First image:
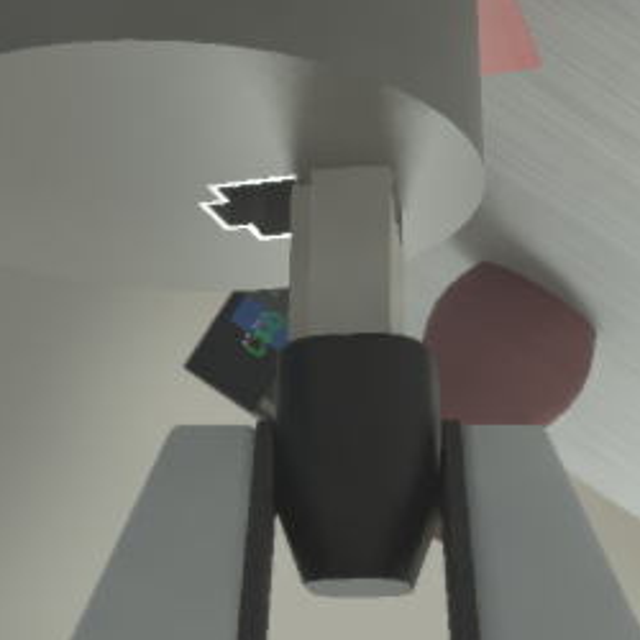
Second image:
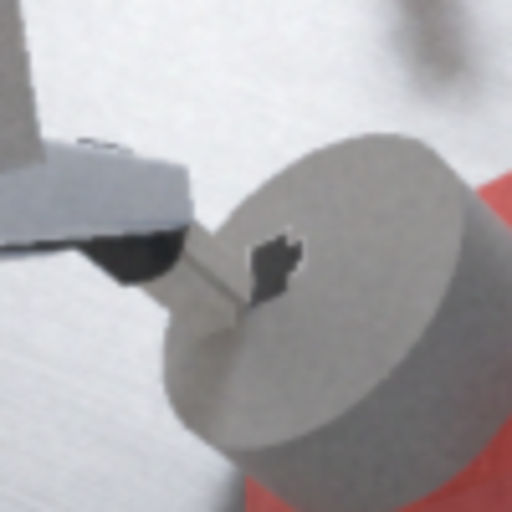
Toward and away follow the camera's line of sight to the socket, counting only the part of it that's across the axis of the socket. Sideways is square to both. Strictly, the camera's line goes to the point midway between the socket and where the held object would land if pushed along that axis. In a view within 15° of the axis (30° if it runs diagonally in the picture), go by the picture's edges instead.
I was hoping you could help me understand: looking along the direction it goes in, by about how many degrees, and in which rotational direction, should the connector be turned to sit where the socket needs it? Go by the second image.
9.5° counterclockwise

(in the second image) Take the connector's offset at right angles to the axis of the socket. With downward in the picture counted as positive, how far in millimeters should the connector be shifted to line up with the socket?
-8 mm

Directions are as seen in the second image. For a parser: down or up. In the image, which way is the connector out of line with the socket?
down

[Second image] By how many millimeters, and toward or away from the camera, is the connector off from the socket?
3 mm away from the camera.
